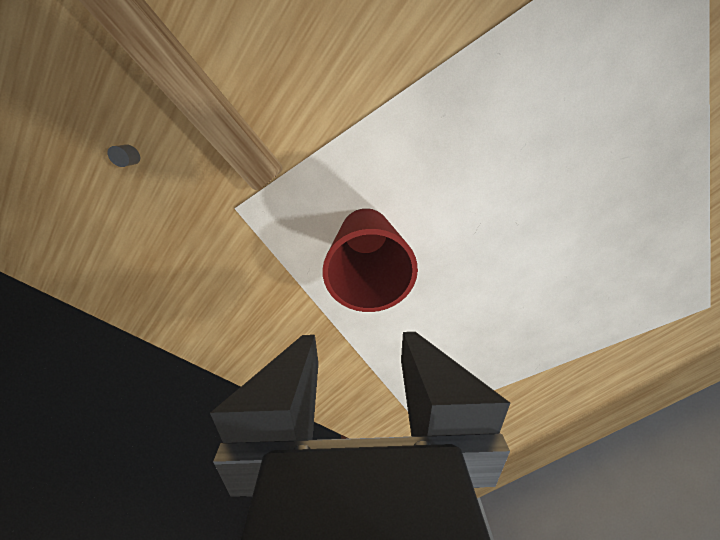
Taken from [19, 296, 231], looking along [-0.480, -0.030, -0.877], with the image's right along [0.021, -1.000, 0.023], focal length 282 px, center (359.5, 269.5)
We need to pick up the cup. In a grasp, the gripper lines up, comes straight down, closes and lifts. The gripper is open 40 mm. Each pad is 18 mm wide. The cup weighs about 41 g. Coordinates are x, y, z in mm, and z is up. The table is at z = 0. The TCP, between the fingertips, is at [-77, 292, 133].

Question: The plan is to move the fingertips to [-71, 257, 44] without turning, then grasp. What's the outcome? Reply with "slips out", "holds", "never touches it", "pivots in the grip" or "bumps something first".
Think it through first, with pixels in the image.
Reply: Open fingertips: [377, 256] and [431, 254]
Their height above the table: 44 mm
Way in: clear.
The fingers overlap it by 29 mm from their tips.
Width at the pads: 10 mm
Once gripped, the pads press on it about 20° from head-on.
Weight: about 41 g
Center of mass: [367, 249], 27 mm horizontally from the middle of where it's gripped
The pads can hold that.
Answer: holds
